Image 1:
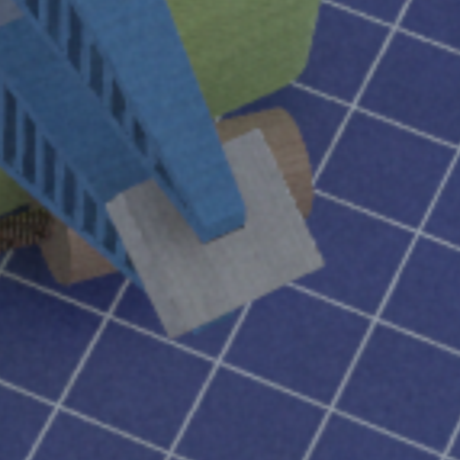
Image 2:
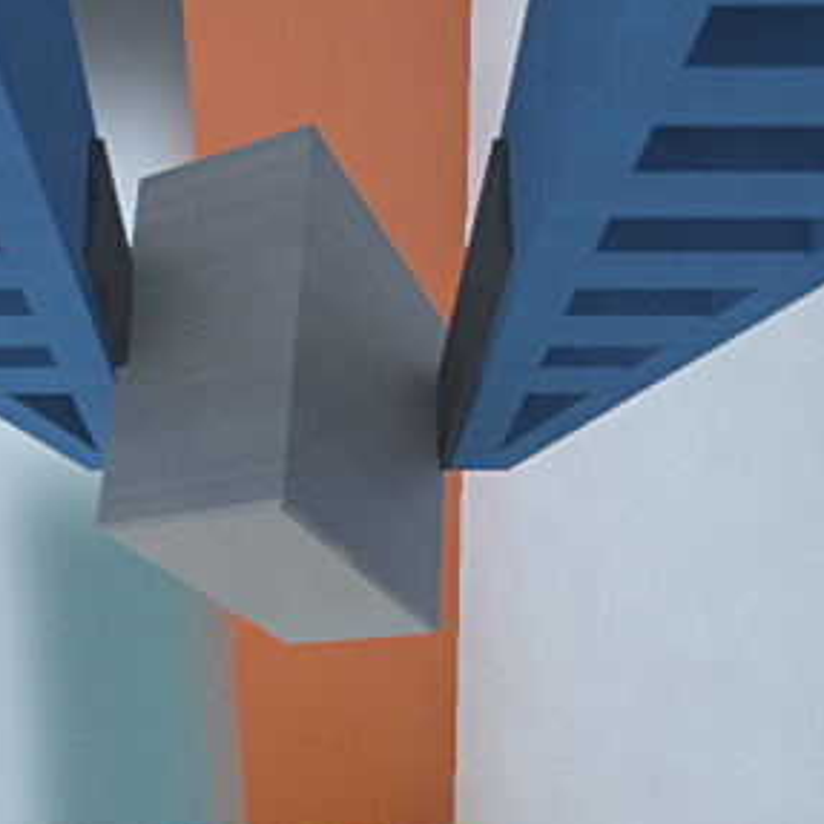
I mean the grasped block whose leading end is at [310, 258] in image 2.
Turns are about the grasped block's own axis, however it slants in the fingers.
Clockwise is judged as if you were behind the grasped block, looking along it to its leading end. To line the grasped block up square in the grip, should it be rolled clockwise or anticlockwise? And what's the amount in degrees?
clockwise, 27°

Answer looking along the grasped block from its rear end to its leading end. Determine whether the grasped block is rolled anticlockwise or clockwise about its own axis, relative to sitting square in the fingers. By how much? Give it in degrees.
anticlockwise, 27°

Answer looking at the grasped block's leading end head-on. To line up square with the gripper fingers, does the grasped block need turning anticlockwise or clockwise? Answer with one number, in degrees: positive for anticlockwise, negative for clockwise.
27

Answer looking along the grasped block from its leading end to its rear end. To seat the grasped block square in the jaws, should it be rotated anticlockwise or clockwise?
anticlockwise
